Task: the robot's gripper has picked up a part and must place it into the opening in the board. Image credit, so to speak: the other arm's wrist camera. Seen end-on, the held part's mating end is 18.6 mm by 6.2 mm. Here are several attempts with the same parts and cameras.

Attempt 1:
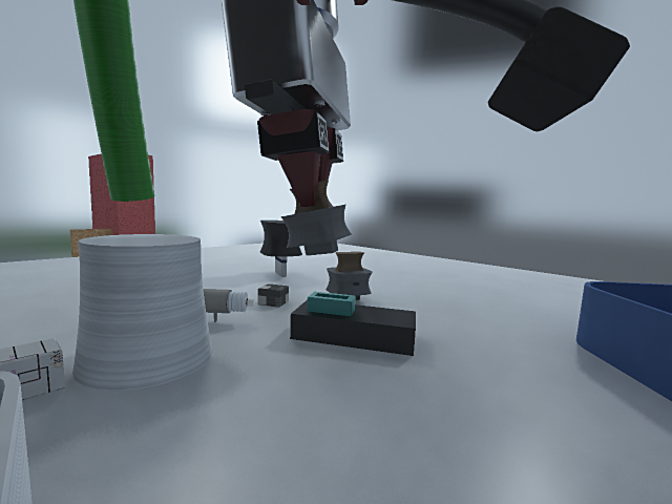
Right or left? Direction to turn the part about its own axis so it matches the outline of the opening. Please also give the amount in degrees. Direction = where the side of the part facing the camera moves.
right, 17.5°
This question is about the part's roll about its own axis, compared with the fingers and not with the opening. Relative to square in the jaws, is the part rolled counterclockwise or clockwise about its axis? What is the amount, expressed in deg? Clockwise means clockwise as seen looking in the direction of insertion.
clockwise, 17.8°
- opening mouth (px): (331, 296)

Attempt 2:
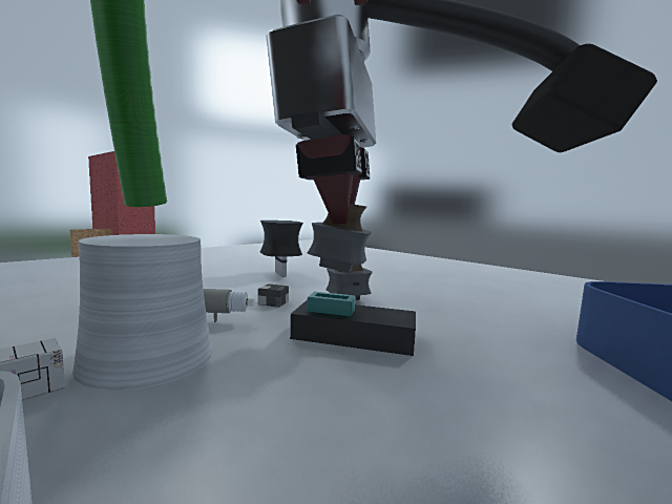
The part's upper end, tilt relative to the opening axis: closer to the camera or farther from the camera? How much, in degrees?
closer, 1.1°
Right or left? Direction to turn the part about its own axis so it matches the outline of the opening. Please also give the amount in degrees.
0.0°
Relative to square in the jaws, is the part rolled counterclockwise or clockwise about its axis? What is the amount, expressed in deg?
0.0°
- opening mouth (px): (331, 296)

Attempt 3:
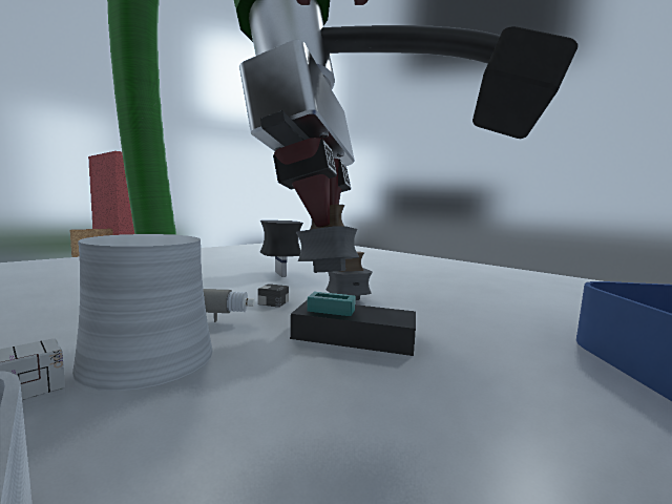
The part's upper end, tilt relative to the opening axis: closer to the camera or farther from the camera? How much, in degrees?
farther, 12.2°
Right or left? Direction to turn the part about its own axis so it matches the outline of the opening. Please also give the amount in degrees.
right, 13.0°
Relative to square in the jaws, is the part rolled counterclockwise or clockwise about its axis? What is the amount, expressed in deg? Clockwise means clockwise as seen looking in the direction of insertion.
clockwise, 10.0°
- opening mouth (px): (331, 296)
